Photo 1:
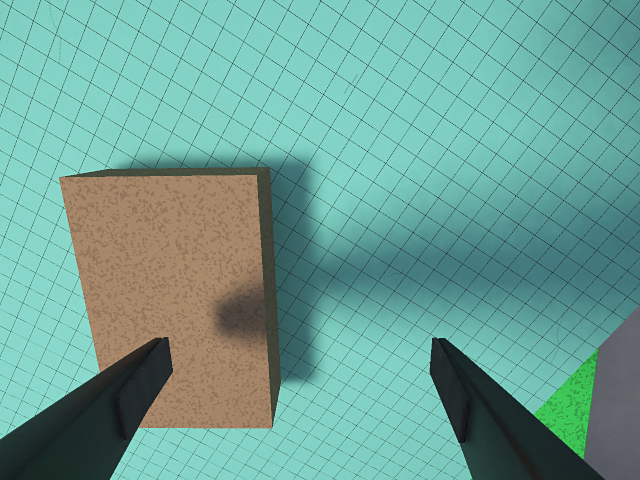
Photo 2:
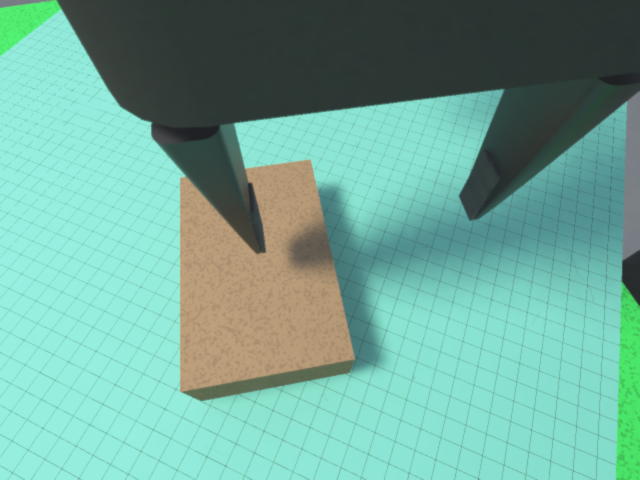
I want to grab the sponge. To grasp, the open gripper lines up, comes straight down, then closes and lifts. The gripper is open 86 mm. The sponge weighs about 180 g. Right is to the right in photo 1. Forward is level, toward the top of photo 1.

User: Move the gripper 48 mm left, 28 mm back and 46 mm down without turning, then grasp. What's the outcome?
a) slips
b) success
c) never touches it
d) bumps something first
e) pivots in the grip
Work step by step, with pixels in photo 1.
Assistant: Open fingertips: (116, 349) and (296, 349)
Their height above the table: 5 mm
Way in: clear.
The fingers overlap it by 25 mm from their tips.
Width at the pads: 68 mm
Once gripped, the pads press on it head-on.
Weight: about 180 g
Center of mass: (189, 298), 31 mm horizontally from the middle of where it's gripped
The pads can hold that.
Answer: b
